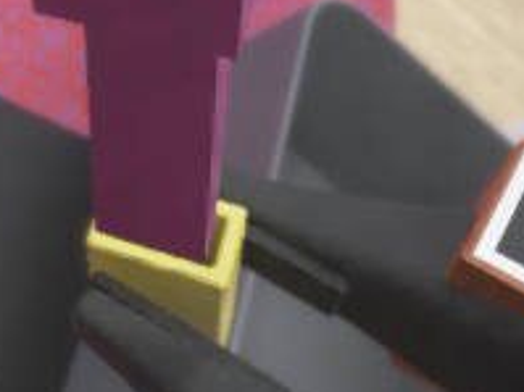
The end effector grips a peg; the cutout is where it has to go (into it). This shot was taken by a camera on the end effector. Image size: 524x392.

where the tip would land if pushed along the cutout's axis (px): x=155, y=266

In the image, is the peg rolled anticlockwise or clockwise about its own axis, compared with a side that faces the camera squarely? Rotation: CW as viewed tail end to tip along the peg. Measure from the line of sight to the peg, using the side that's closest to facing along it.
clockwise
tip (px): x=155, y=226
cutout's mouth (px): x=166, y=225

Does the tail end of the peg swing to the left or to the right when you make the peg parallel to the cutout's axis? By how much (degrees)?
0°
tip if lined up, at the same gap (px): x=167, y=183

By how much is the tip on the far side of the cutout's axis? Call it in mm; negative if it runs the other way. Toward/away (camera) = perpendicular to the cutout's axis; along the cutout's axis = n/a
-5

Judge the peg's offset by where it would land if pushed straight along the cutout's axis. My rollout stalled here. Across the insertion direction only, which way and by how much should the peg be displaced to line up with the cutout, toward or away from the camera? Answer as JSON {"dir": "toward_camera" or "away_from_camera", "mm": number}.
{"dir": "away_from_camera", "mm": 5}

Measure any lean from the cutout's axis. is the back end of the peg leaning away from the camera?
yes

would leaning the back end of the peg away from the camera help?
no
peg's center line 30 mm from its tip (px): x=157, y=61

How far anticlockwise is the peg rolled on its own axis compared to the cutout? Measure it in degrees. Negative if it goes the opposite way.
1

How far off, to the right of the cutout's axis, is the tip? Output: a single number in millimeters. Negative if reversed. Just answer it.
-1

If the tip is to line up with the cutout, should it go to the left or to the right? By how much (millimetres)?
right, 1 mm
